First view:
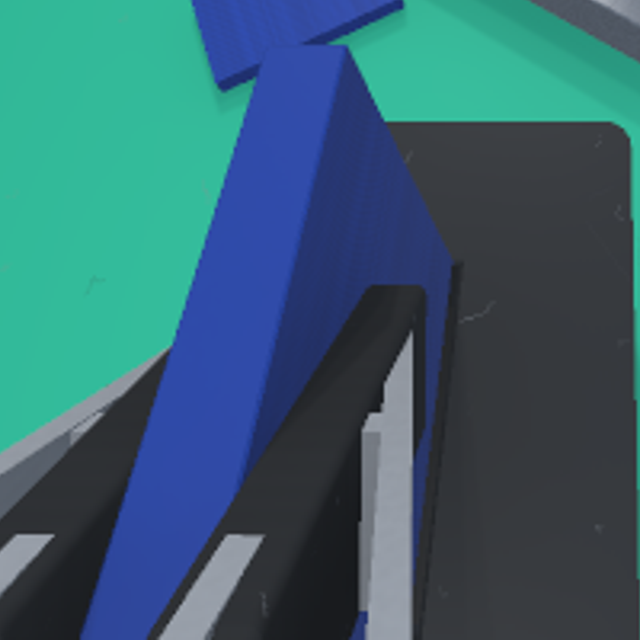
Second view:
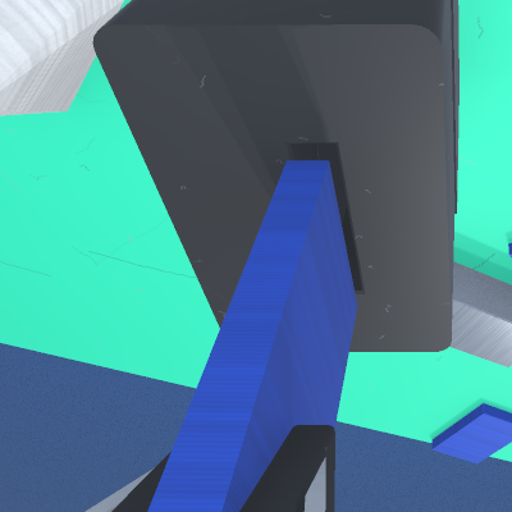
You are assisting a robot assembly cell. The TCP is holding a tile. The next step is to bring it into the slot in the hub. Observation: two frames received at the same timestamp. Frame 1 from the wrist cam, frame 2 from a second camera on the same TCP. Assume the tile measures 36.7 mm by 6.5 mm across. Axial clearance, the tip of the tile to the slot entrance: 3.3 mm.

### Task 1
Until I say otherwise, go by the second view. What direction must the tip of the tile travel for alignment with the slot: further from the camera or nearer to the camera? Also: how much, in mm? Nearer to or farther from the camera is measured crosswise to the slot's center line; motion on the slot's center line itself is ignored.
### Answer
0 mm
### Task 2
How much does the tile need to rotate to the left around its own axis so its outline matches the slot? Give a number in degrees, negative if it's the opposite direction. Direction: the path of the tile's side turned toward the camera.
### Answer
0
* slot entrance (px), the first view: (412, 426)
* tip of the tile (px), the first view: (406, 424)
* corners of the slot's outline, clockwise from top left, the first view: (408, 264), (459, 264), (417, 635), (351, 634)
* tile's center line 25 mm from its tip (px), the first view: (358, 387)
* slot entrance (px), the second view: (330, 227)
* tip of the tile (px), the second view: (326, 240)
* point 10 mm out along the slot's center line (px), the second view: (318, 272)
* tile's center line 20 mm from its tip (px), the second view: (298, 345)
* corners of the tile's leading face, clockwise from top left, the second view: (287, 159), (329, 159), (357, 305), (324, 305)
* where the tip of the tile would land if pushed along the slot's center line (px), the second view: (330, 226)
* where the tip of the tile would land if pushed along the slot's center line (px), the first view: (411, 428)
